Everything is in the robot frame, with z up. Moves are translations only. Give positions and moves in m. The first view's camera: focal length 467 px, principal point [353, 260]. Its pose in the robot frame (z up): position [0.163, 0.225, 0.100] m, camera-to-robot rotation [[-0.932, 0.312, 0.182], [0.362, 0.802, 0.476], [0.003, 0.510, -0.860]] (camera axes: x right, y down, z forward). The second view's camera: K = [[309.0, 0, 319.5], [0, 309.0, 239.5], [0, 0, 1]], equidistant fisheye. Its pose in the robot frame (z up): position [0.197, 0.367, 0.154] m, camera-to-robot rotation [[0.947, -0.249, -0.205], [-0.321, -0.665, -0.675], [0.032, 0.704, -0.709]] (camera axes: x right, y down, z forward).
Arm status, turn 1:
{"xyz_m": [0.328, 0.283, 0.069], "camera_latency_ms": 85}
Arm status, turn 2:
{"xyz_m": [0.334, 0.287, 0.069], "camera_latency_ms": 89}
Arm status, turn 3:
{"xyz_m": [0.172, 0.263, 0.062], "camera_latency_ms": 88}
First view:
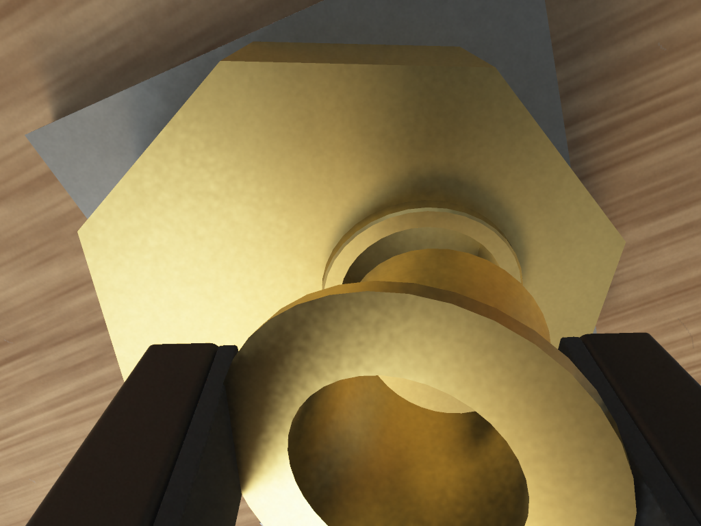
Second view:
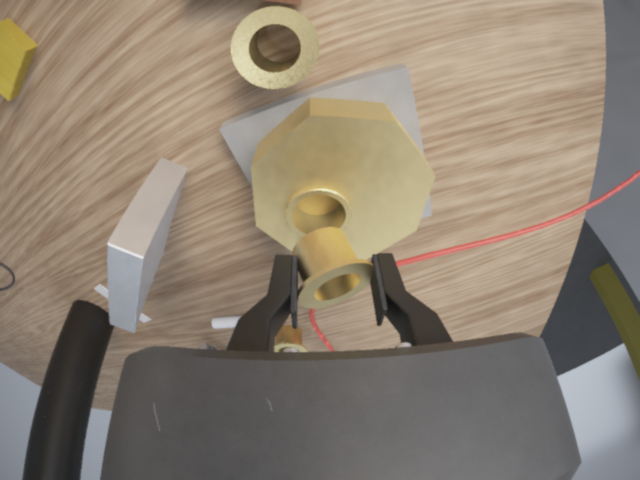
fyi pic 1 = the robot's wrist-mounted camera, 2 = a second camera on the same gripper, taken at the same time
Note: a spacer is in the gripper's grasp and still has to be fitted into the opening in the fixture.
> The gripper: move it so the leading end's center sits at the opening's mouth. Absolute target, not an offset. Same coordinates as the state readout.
[0.174, 0.267, 0.046]
